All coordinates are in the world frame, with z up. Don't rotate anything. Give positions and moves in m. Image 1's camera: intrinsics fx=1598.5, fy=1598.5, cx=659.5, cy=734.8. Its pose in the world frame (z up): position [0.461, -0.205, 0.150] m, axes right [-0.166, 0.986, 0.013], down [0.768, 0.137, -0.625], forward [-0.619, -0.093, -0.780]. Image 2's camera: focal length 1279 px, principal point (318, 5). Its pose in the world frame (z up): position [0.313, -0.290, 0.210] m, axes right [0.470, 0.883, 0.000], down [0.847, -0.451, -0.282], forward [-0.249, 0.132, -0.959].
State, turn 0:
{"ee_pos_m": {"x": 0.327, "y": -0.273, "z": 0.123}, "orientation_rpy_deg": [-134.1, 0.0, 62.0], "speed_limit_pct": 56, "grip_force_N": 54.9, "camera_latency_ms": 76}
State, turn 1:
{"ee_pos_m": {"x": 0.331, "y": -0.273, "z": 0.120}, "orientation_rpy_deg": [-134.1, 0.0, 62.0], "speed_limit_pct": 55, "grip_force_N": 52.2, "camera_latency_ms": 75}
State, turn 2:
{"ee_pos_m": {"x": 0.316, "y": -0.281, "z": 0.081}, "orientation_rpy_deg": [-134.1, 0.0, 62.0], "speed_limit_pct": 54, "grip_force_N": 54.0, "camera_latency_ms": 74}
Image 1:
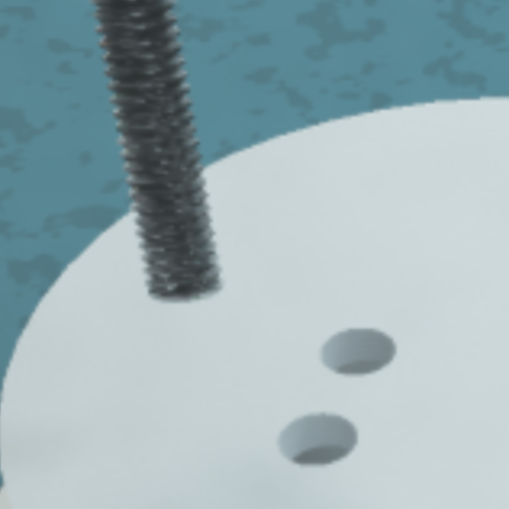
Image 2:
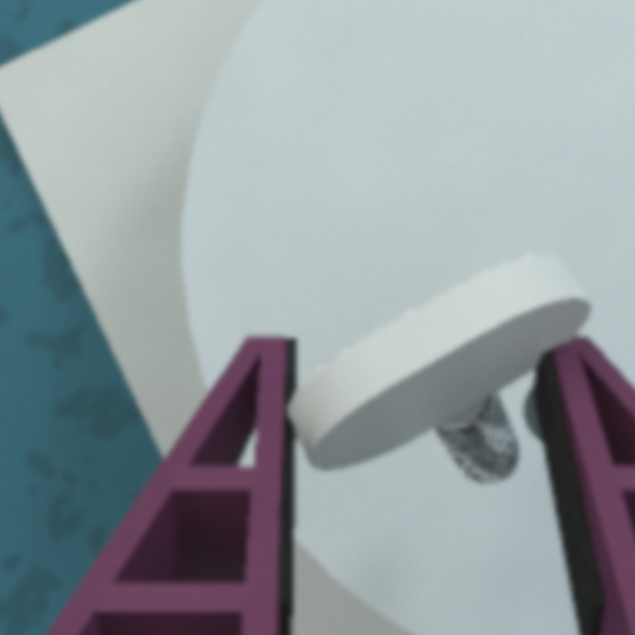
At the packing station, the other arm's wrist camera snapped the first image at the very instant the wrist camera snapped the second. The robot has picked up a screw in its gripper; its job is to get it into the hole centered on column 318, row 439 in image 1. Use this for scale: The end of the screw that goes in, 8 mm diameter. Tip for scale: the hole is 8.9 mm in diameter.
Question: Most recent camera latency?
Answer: 74 ms
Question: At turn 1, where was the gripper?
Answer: {"x": 0.331, "y": -0.273, "z": 0.120}
